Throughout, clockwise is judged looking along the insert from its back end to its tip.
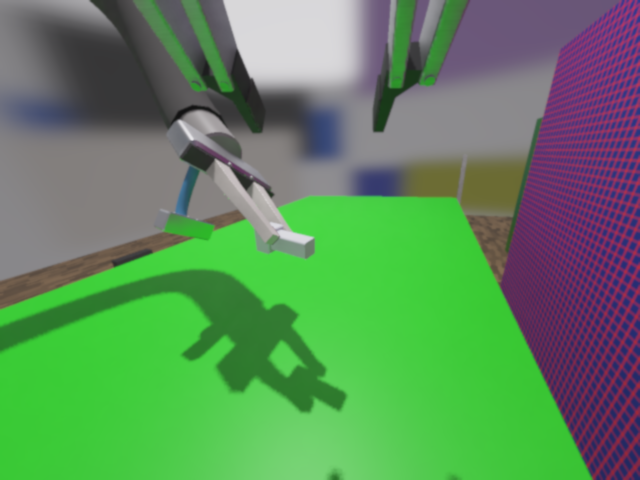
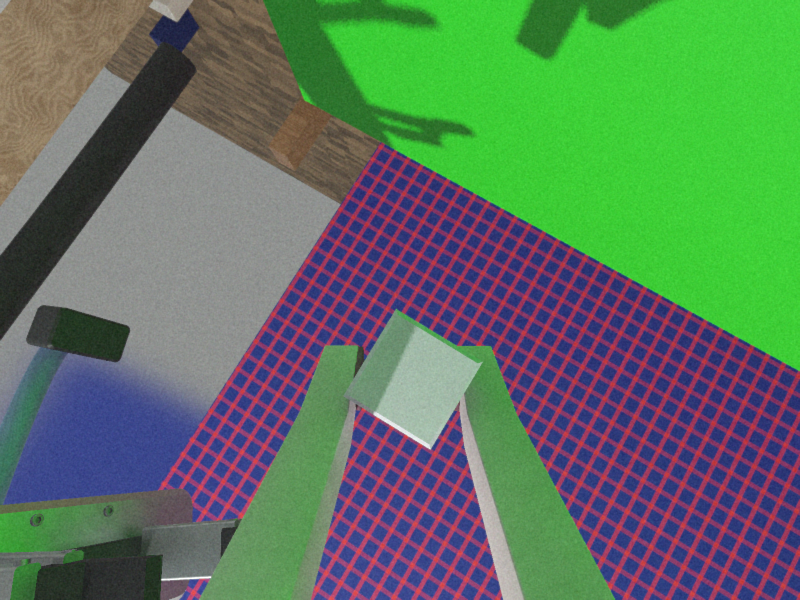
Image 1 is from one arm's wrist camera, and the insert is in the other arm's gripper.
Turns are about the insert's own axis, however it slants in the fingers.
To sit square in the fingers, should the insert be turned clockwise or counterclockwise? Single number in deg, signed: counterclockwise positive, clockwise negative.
31
